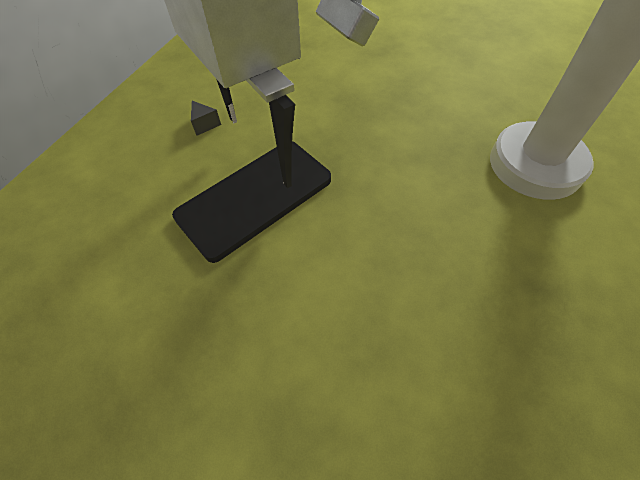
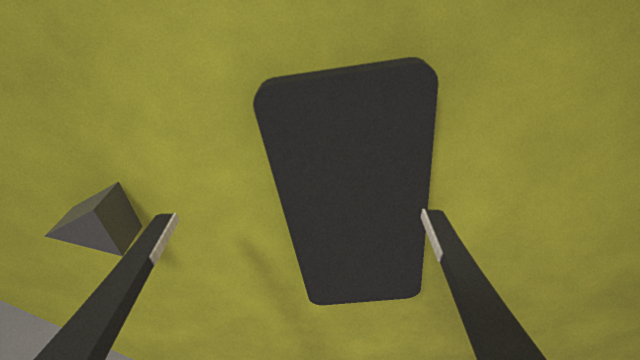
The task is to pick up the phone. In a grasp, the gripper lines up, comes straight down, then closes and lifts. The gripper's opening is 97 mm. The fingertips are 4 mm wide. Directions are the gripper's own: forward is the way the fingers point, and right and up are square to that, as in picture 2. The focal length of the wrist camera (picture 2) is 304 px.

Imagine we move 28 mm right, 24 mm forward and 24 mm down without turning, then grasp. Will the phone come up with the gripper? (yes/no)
yes
